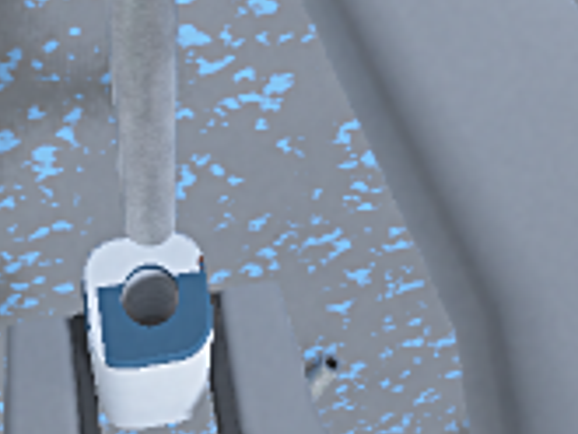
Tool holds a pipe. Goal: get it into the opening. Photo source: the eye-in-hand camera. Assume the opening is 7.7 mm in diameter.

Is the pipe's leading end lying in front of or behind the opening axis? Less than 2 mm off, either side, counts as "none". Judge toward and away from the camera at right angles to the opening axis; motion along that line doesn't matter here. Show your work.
Leading end at [149, 218], opening at [150, 294]
Gap along the axis ≈ 21.4 mm
Pushed straight in, it lands at [151, 273]
Its miss has a component of 21.0 px away from the viewer
Scale that way ≈ 8.02 px/mm
Offset = 21.0 / 8.02 = 2.6 mm
Answer: Behind
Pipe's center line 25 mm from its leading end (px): [146, 140]
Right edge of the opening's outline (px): [179, 293]
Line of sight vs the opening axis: 16 degrees
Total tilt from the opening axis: 0 degrees
